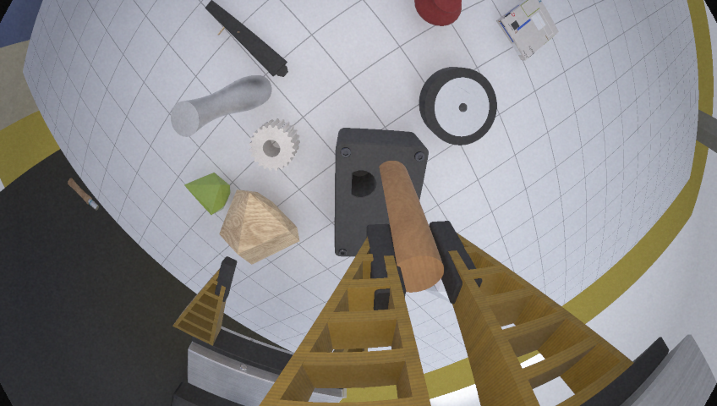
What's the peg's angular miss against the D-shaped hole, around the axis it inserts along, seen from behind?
21 degrees counterclockwise
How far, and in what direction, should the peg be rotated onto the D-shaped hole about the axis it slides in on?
21 degrees clockwise
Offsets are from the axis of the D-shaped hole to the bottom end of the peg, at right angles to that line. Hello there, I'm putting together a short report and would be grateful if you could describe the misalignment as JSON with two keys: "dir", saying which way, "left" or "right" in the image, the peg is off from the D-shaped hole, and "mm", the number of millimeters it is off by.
{"dir": "right", "mm": 16.5}
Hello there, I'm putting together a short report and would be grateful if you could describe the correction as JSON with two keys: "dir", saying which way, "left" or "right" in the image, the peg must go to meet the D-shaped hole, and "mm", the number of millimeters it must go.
{"dir": "left", "mm": 16.5}
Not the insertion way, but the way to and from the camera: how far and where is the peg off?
10.9 mm too close to the camera
